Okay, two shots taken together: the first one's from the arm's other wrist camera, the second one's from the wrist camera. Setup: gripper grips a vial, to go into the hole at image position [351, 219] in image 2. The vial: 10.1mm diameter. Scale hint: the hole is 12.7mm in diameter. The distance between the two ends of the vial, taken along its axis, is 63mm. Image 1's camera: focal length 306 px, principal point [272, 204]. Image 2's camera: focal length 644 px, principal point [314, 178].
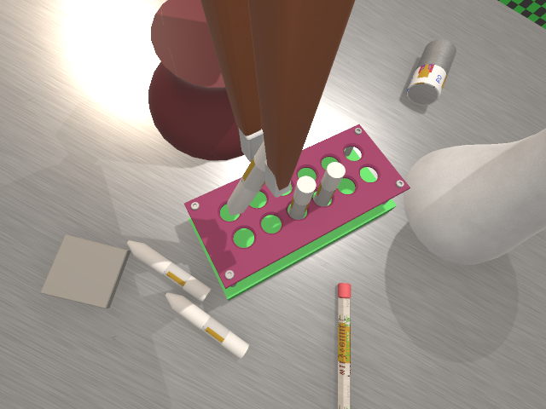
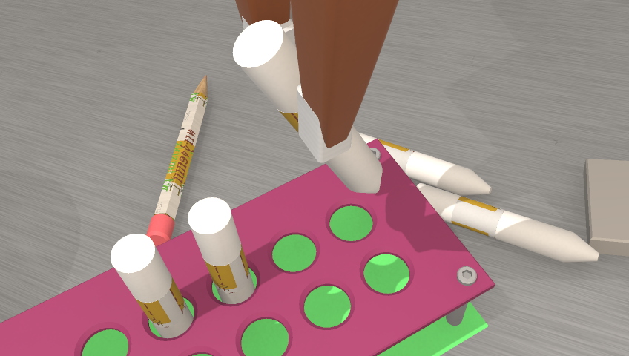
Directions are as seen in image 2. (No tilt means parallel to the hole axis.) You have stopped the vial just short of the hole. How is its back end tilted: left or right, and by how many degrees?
Left, 20°
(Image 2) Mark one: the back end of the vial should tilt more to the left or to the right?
right
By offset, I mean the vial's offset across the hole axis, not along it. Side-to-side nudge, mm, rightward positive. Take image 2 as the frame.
-6 mm
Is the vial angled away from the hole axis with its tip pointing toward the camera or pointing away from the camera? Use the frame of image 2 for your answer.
away
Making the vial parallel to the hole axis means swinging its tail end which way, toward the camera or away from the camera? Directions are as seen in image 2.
away
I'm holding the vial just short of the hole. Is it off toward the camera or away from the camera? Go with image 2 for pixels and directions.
It's off toward the camera.
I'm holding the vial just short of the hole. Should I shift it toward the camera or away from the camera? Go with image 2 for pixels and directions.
I should shift it away from the camera.
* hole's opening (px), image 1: [243, 237]
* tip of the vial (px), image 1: [231, 213]
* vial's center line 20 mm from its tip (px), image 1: [243, 194]
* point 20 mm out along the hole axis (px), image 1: [242, 225]
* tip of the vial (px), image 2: [374, 188]
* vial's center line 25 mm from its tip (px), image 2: [338, 143]
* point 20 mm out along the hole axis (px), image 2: [350, 180]
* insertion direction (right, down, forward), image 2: [0.06, 0.57, 0.82]
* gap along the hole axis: 24 mm
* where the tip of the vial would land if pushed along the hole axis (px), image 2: [373, 235]
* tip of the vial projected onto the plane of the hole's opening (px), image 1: [234, 228]
